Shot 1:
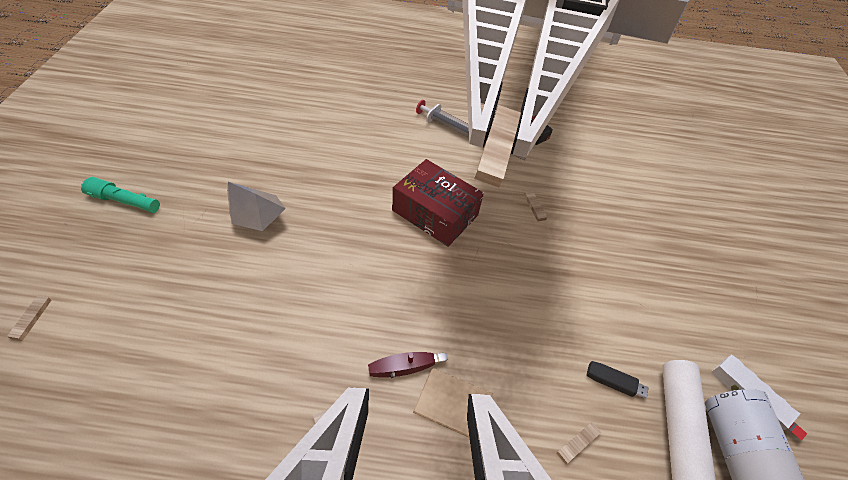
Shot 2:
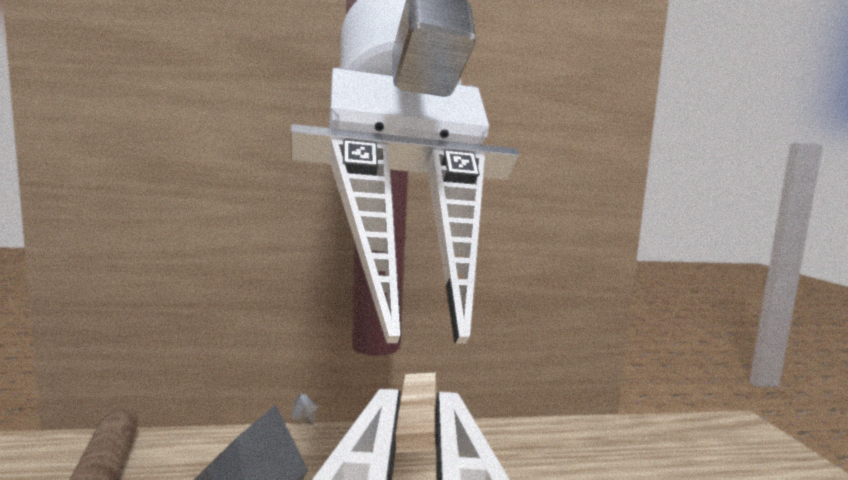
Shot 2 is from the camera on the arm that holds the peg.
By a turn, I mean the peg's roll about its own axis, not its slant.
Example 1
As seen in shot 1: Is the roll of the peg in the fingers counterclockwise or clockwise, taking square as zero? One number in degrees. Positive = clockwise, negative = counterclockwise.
7
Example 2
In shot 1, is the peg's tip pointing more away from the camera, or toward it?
toward
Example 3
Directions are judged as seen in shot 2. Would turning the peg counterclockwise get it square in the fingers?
no
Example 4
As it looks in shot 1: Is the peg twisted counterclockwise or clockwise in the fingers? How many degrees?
7° clockwise
